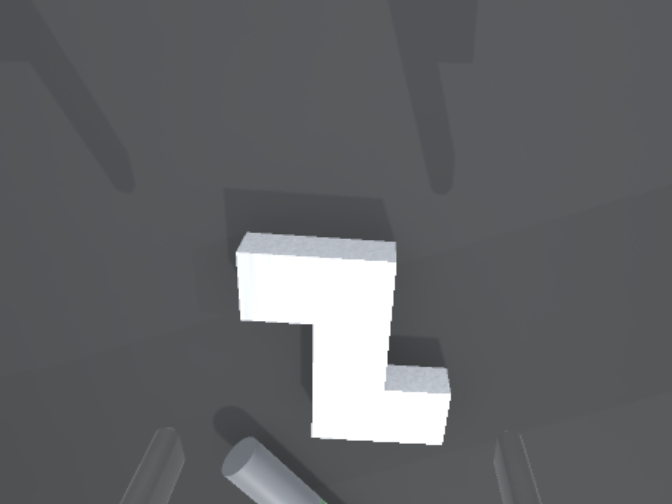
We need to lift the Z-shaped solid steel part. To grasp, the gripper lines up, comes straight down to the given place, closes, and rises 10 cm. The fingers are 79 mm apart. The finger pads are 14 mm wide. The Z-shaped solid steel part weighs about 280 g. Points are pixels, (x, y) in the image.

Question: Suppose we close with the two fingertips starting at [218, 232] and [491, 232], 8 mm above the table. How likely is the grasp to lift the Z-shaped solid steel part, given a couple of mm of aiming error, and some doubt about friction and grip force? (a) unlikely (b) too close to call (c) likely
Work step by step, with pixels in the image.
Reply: Way in: clear.
The fingers overlap it by 5 mm from their tips.
They meet a corner or a slope.
That's too steep for friction to hold.
Answer: a
